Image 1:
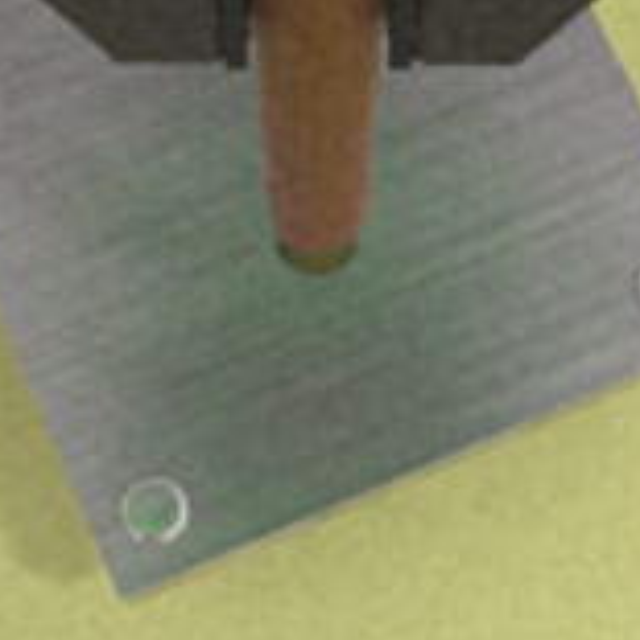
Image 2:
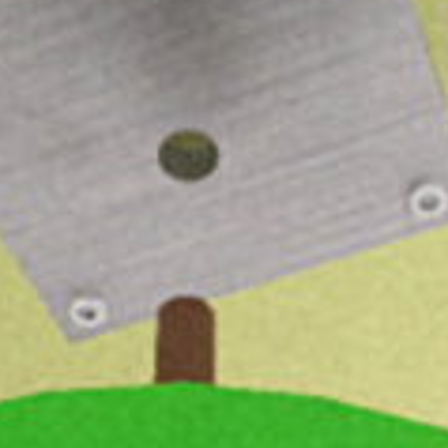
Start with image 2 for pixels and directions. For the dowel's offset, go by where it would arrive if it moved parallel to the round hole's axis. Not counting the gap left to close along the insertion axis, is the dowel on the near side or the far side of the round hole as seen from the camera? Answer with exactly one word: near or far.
far
